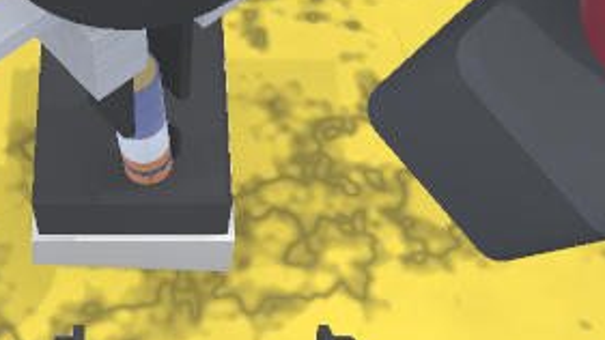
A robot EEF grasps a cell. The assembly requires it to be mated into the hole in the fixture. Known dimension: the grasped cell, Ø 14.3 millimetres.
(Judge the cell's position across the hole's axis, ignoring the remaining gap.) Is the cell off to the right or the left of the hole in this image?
The left
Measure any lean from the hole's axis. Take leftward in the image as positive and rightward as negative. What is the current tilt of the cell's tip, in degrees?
-5°
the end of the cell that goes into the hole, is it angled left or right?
right
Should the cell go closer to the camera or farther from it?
Farther
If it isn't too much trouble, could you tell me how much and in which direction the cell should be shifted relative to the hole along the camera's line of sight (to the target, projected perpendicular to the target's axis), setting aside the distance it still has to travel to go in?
8.3 mm away from the camera
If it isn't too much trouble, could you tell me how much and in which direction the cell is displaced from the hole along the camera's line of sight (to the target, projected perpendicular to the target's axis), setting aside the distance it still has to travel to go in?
8.3 mm toward the camera
